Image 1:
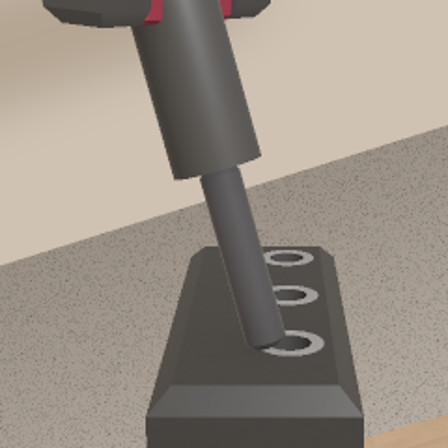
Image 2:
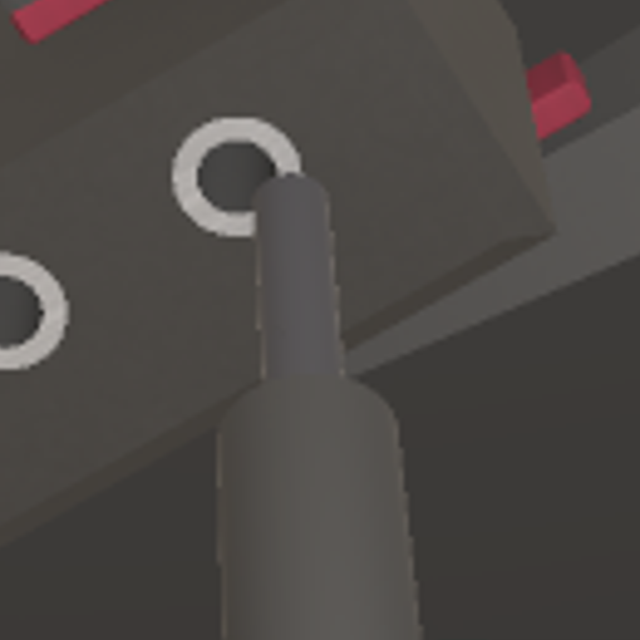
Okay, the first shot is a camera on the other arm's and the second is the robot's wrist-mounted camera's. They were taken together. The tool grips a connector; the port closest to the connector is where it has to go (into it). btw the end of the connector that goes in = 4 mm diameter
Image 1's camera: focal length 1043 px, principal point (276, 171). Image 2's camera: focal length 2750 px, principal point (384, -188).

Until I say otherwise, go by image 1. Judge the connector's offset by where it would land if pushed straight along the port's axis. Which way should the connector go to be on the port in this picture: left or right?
right

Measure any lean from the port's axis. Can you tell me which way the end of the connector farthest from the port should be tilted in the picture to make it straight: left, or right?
Right

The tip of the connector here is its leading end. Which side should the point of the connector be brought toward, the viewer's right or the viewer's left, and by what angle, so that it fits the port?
The viewer's left, 15°

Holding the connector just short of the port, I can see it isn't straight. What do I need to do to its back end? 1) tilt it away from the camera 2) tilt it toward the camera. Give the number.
2

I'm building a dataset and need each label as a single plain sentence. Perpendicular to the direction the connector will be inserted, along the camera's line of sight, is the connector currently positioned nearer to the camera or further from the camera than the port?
It is positioned nearer to the camera.

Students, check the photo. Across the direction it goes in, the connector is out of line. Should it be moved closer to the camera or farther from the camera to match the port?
Farther

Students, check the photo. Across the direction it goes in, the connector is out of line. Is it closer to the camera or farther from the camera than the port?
Closer
